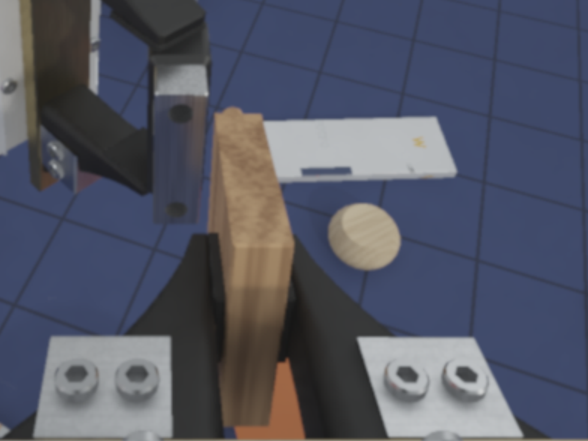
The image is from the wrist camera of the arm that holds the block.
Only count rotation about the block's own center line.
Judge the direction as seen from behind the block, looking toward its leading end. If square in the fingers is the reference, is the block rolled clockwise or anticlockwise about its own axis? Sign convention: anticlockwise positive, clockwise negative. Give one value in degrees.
0.0

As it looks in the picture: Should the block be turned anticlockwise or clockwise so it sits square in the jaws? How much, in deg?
0.0 deg
